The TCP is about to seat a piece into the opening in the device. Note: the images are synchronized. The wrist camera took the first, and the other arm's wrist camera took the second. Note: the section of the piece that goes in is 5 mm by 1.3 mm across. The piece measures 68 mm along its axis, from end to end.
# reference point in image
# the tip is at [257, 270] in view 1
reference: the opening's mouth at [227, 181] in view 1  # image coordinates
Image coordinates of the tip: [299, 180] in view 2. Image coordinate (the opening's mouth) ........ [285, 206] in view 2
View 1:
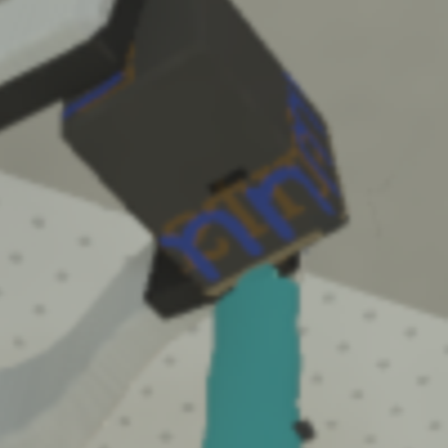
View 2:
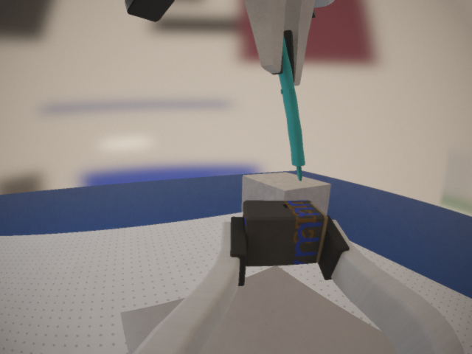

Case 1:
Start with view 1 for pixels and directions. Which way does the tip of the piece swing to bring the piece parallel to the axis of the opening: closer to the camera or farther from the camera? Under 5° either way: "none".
closer
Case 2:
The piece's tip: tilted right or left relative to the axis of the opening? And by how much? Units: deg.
right, 5°
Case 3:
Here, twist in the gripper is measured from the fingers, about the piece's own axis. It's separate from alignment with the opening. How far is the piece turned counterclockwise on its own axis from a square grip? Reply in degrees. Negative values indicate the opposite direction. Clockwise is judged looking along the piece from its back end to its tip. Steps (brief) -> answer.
Across its tip, its midline runs from [246, 274] to [269, 265]
Square in the fingers, that would run from [245, 269] to [270, 271]
So it's rolled about 30° counterclockwise
Final answer: 30
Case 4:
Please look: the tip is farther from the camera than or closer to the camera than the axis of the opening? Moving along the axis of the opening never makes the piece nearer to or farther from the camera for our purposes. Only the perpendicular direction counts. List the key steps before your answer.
View 1: tip at [257, 270], opening at [227, 181]
View 2: tip at [299, 180], opening at [285, 206]
Let g be the gap along the axis, d the offset away from view 1's camera, and s the offset to the right in view 1
s ≈ 2.5 mm
In view 1 it looks 11.0 mm out along the axis: 0.59 g + 0.81 d - 0.01 s = 11.0
In view 2 it looks 11.8 mm out along the axis: 0.95 g - 0.07 d + 0.31 s = 11.8
Solving: g = 12.0 mm, d = 4.9 mm
Final answer: farther
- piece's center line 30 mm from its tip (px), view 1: [250, 431]
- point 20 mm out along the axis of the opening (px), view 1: [237, 285]
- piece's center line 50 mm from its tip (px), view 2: [283, 66]
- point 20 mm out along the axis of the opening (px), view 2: [289, 161]
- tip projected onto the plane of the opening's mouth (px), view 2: [297, 206]
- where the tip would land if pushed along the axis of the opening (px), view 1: [250, 209]
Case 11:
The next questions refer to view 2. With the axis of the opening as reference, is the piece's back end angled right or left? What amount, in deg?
left, 9°
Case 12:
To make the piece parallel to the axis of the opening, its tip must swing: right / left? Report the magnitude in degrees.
left, 9°
